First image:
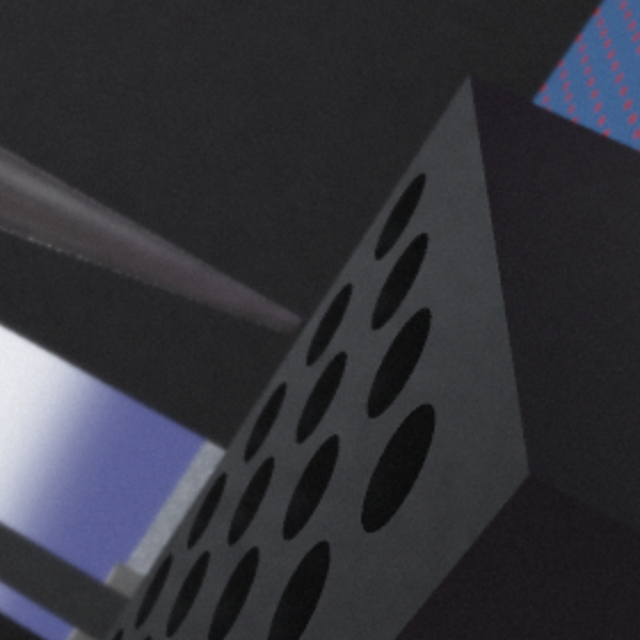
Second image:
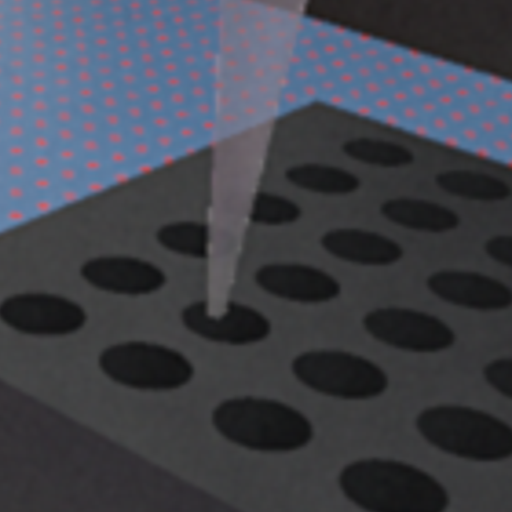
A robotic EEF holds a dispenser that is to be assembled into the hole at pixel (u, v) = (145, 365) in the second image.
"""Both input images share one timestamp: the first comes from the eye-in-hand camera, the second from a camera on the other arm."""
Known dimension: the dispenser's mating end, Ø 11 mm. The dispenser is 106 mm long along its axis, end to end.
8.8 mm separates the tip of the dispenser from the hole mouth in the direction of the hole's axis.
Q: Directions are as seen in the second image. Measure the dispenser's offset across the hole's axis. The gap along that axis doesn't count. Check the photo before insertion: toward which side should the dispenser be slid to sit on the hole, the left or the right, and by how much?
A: The left, 7.9 mm

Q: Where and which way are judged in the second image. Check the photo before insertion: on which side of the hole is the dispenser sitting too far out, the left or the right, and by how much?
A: The right, 7.9 mm

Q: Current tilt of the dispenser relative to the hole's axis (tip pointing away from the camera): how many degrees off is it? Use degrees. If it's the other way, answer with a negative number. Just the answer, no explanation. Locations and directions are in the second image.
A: -3

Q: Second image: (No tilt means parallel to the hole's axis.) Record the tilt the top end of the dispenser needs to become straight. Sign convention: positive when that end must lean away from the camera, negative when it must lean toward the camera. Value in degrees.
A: -3°
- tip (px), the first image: (295, 327)
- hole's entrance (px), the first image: (398, 362)
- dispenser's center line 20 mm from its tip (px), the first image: (123, 246)
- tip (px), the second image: (214, 312)
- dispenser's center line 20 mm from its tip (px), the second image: (236, 170)
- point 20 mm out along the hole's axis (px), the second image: (161, 230)
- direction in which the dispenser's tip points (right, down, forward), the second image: [-0.07, 0.94, 0.35]
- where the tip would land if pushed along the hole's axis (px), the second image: (206, 371)
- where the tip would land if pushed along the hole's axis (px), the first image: (374, 367)

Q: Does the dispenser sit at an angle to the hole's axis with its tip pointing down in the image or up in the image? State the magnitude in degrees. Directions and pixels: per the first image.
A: 3 degrees up

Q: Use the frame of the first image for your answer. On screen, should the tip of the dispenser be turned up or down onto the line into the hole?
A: down
